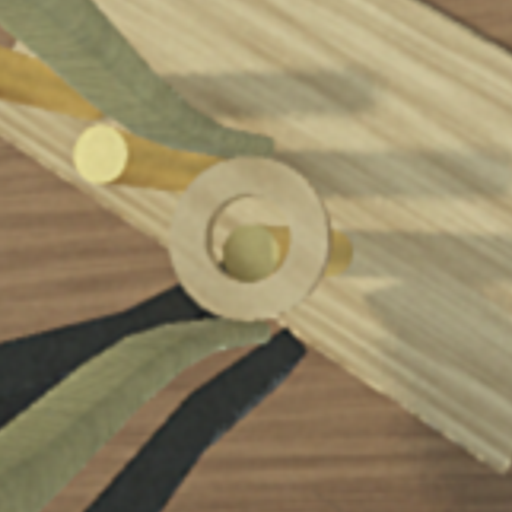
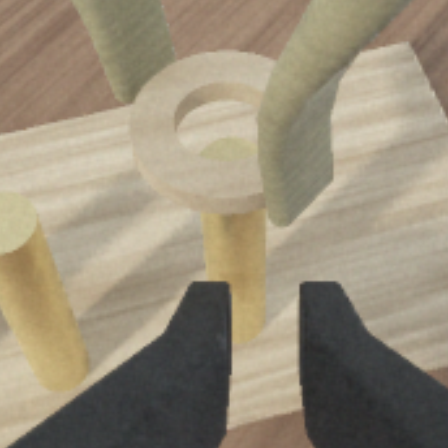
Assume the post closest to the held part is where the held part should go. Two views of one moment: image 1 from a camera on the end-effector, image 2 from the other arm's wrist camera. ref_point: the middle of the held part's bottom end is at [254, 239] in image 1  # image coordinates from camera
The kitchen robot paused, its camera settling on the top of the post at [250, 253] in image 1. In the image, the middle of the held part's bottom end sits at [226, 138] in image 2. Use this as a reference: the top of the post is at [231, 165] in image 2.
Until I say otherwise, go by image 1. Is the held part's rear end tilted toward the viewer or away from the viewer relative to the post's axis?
Toward
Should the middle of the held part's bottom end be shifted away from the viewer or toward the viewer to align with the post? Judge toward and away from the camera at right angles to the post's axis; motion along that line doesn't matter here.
Away
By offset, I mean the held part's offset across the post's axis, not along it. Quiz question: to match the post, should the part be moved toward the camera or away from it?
Away from it
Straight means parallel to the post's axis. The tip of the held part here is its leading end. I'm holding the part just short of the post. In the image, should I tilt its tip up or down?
Up
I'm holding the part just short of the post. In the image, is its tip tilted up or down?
Down
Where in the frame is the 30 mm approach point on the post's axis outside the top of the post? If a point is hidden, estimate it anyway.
[181, 254]
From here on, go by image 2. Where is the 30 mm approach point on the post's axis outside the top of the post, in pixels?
[225, 25]
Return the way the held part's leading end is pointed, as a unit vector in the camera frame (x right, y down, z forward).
[-0.01, 0.61, 0.79]
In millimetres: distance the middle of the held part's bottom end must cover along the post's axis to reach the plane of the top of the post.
2.8 mm
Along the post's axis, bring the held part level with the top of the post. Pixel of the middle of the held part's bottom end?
[227, 149]
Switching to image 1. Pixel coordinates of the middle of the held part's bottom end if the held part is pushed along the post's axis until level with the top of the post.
[259, 239]
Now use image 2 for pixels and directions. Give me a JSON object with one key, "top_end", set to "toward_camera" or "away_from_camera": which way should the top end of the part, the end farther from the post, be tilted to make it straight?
{"top_end": "toward_camera"}
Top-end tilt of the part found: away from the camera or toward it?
The top end is tilted 4° away from the camera.
